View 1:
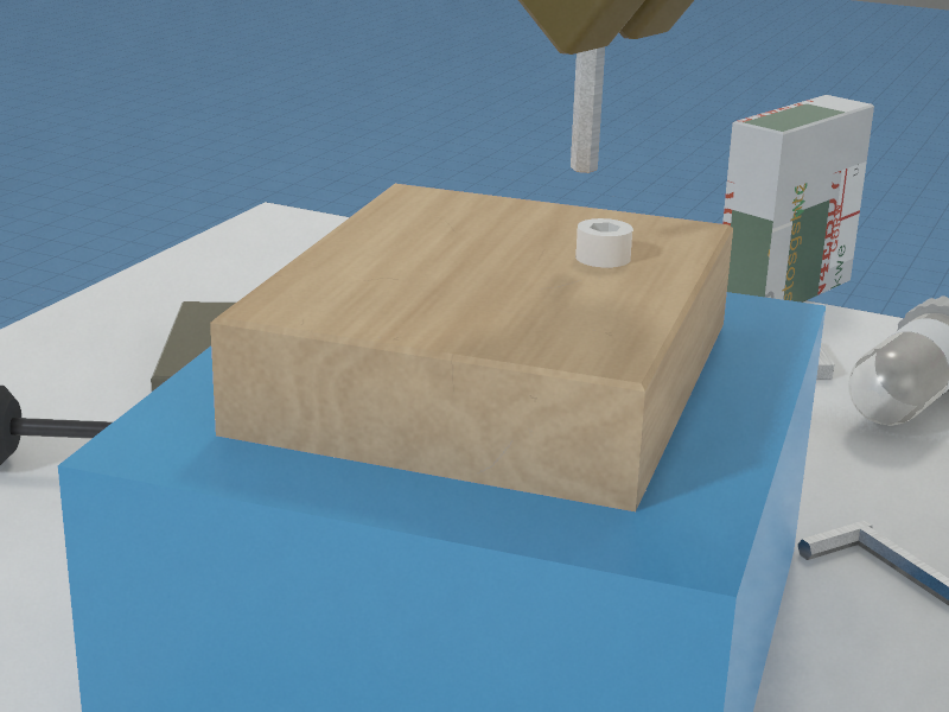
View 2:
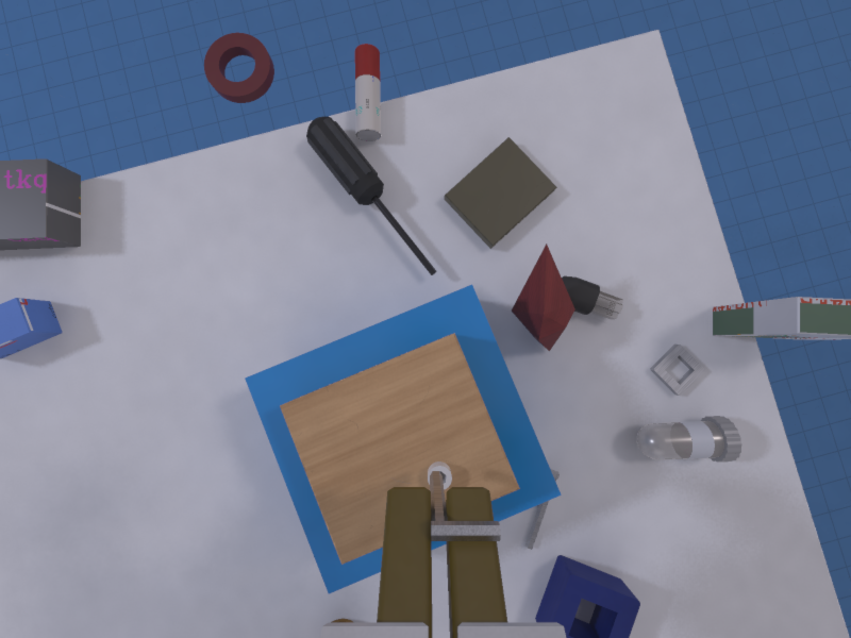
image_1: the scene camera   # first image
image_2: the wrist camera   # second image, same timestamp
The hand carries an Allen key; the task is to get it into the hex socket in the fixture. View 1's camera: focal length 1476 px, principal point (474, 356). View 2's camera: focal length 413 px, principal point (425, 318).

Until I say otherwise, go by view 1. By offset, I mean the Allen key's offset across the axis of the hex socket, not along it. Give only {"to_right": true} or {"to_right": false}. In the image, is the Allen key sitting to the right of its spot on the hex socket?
{"to_right": false}
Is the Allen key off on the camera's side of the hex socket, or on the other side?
the other side
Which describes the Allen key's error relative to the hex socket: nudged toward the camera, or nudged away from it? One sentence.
It's nudged away from the camera.
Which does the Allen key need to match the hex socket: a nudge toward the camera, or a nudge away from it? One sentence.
It needs a nudge toward the camera.
